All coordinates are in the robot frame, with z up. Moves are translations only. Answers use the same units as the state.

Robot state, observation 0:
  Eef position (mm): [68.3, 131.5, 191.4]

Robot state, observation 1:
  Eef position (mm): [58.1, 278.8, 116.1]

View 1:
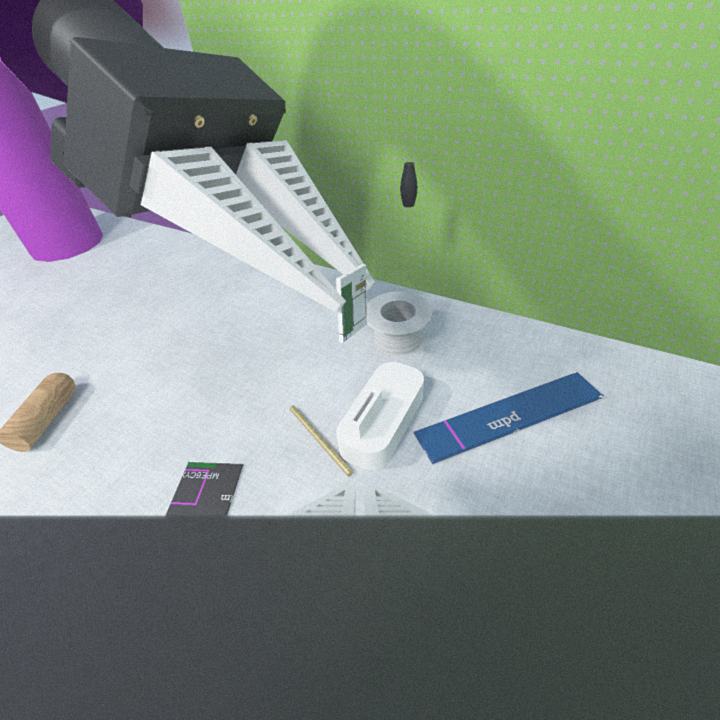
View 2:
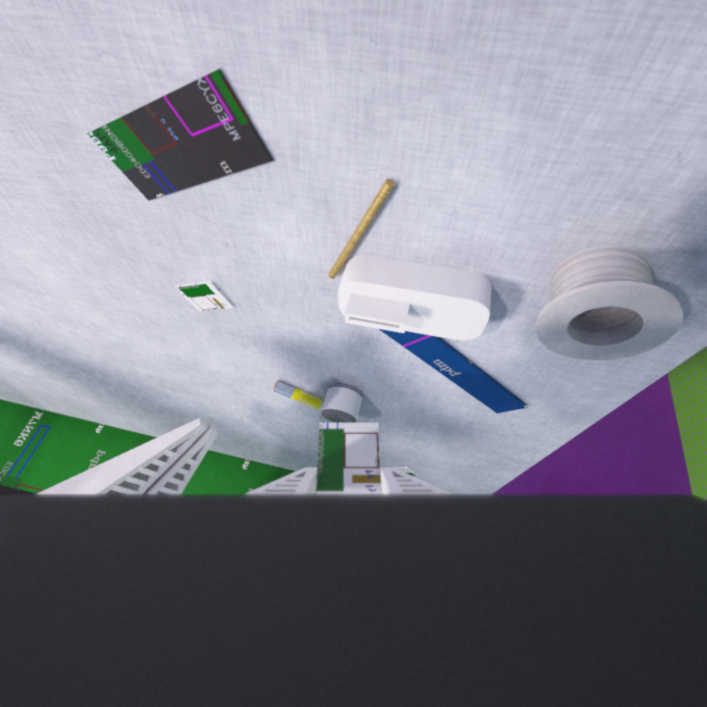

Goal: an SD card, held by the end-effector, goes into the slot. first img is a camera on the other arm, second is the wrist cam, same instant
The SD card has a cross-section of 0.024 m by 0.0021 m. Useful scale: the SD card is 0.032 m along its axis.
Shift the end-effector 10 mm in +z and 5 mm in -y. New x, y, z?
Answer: [58.1, 273.8, 126.1]
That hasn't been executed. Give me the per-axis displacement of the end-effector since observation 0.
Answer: [-10.2, 147.3, -75.3]
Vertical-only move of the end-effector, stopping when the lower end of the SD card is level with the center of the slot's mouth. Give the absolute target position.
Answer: [58.1, 278.8, 62.3]
